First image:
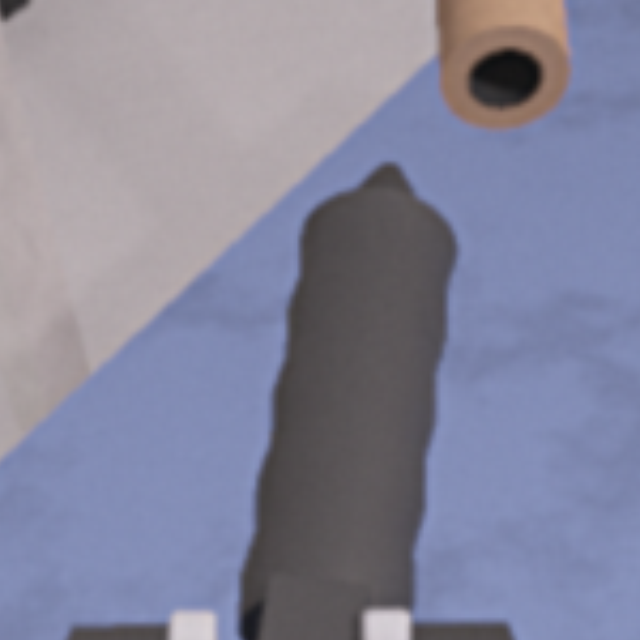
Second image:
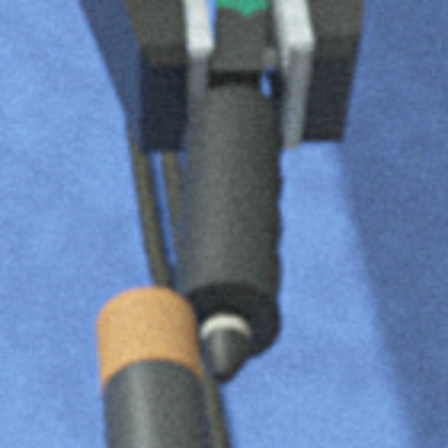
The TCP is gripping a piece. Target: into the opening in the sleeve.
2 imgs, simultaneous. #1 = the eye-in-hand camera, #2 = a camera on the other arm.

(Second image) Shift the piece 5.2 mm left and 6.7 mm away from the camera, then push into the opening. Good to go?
No. That move goes the wrong way. Tilt the piece's tail end 8° left, pivoting on its tip. Move the piece 5.2 mm left and 6.7 mm towards the camera. Then slide it straight in.
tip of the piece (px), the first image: (389, 171)
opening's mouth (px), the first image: (505, 79)
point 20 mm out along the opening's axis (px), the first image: (530, 376)
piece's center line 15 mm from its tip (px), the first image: (358, 380)
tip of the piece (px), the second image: (224, 377)
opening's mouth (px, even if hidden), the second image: (145, 324)
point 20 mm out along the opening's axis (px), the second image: (126, 149)
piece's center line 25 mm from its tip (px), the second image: (233, 166)
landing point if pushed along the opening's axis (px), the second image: (224, 380)
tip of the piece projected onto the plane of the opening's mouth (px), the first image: (389, 168)
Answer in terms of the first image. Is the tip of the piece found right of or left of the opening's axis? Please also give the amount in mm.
6.5 mm left
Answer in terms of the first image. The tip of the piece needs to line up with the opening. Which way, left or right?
right
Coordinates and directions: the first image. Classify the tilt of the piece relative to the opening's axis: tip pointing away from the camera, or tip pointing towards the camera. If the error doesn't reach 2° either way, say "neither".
neither
